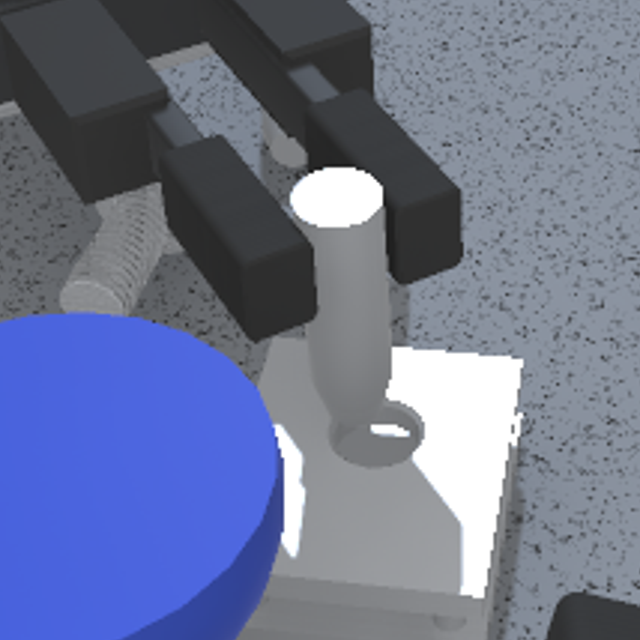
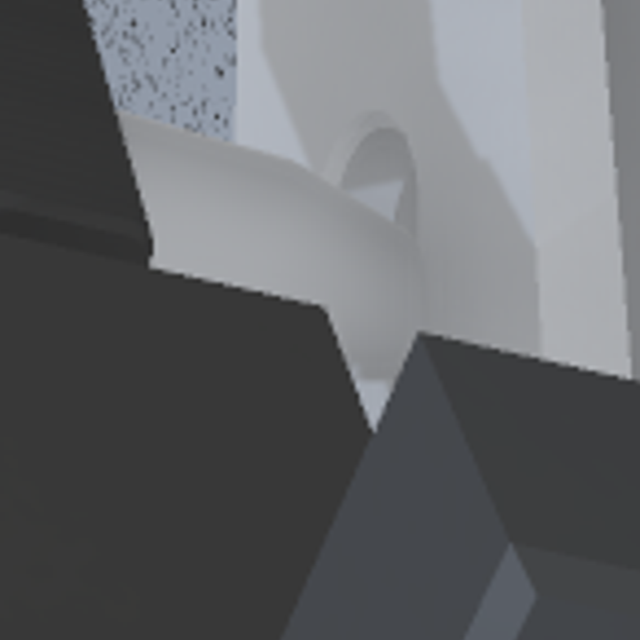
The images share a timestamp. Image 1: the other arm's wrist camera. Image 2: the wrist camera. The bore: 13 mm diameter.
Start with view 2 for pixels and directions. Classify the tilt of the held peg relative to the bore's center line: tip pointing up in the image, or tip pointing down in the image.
down
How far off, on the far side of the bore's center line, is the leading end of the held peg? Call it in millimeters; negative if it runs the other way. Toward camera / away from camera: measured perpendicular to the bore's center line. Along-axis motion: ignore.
-5.5
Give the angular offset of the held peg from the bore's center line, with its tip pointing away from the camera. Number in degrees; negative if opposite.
0
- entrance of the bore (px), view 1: x=376, y=431
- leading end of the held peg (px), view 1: x=354, y=404
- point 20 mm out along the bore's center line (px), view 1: x=371, y=332
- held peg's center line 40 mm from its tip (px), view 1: x=337, y=205
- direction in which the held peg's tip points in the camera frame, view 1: [0.02, 0.75, 0.67]
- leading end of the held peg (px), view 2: x=391, y=303
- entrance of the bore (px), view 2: x=362, y=234
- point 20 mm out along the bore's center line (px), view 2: x=53, y=163
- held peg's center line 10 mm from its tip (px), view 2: x=230, y=257
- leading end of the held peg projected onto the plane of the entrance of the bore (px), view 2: x=396, y=304
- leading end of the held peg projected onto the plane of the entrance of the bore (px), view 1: x=354, y=406
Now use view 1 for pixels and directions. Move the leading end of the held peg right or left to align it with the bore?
right
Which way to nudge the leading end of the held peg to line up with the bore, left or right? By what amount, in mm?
right, 3.1 mm
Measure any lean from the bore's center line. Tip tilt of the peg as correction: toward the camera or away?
As correction, the tip should be tilted 3° toward the camera.
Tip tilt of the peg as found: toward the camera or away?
As found, the tip is tilted 3° away from the camera.
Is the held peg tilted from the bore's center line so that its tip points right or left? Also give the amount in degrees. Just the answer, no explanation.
right, 1°
